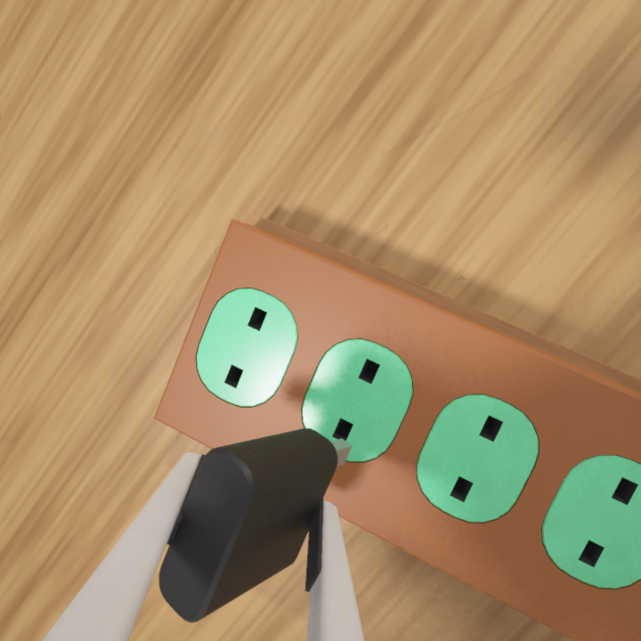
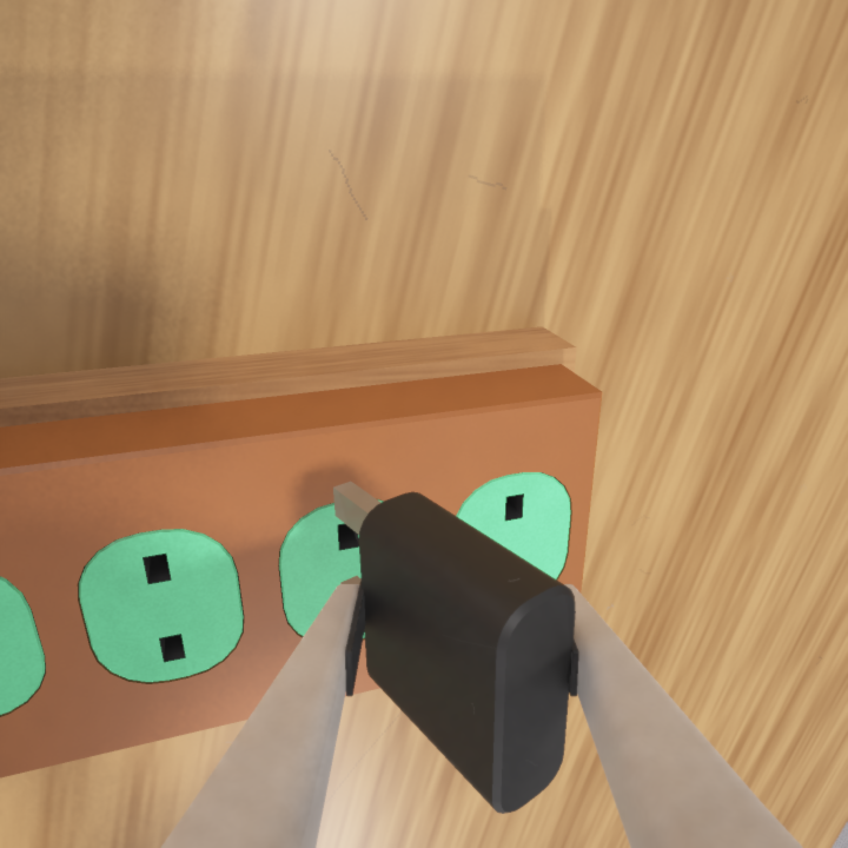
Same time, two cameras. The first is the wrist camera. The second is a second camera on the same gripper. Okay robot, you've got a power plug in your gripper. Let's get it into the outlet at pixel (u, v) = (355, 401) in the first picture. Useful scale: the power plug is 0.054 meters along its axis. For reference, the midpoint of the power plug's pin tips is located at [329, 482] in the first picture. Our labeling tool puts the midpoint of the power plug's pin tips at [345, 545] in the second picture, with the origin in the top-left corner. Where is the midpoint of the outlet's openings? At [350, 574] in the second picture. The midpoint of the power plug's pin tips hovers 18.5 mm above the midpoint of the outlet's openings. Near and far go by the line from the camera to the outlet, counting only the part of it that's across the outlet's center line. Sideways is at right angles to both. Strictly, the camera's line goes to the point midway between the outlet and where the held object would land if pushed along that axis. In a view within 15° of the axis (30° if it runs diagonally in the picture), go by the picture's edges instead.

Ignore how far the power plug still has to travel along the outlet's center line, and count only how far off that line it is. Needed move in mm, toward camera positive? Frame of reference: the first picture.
20.6 mm
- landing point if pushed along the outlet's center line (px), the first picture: [340, 462]
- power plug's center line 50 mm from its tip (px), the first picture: [213, 531]
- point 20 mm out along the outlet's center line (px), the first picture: [345, 415]
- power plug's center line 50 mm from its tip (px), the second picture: [519, 692]

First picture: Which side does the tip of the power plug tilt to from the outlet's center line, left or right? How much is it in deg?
right, 20°

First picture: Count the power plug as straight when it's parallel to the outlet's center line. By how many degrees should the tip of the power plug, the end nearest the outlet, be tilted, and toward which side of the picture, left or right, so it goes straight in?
20° to the left
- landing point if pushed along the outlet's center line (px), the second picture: [329, 500]
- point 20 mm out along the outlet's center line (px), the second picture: [369, 629]

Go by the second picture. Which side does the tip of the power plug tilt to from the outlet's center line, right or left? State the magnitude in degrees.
left, 20°

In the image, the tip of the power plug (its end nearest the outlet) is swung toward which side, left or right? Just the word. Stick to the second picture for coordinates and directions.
left
